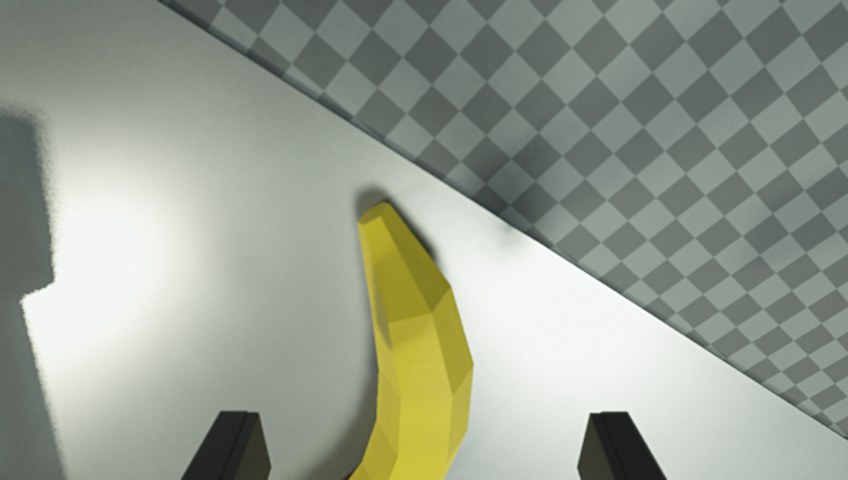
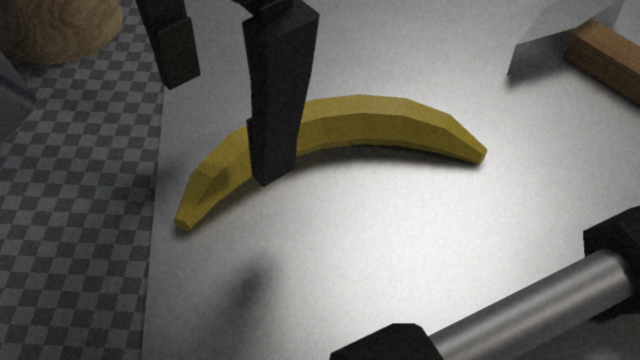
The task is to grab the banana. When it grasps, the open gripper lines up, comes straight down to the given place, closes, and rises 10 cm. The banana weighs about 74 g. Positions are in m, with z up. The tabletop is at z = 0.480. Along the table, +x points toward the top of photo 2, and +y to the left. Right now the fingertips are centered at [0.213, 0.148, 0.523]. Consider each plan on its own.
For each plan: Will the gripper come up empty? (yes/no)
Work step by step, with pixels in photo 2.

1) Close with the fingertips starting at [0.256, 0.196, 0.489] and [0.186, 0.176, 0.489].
Open fingertips: [154, 108] and [170, 206]
Their height above the table: 0.009 m
Way in: a finger hits the banana at [187, 197].
Answer: yes

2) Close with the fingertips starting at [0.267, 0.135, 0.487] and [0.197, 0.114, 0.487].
Open fingertips: [259, 99] and [292, 193]
Their height above the table: 0.007 m
Way in: clear.
The fingers overlap it by 0.019 m from their tips.
Width at the pads: 0.032 m
Once gripped, the pads press on it about 5° from head-on.
Weight: about 74 g
Center of mass: [322, 138], 0.026 m horizontally from the middle of where it's gripped
The pads can hold that.
Answer: no

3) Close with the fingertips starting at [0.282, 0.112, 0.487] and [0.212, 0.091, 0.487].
Open fingertips: [299, 81] and [335, 170]
Their height above the table: 0.007 m
Way in: clear.
The fingers overlap it by 0.018 m from their tips.
Width at the pads: 0.029 m
Once gripped, the pads press on it head-on.
Weight: about 74 g
Center of mass: [322, 138], 0.010 m horizontally from the middle of where it's gripped
The pads can hold that.
Answer: no

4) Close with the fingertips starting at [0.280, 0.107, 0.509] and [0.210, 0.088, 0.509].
Open fingertips: [307, 55] and [343, 146]
Their height above the table: 0.029 m
Way in: clear.
Between the pads: nothing. They close 0.004 m short of it.
Answer: yes

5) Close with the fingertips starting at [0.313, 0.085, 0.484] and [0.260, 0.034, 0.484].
Open fingertips: [344, 52] and [432, 111]
Their height above the table: 0.004 m
Way in: a finger hits the banana at [436, 113].
Answer: yes
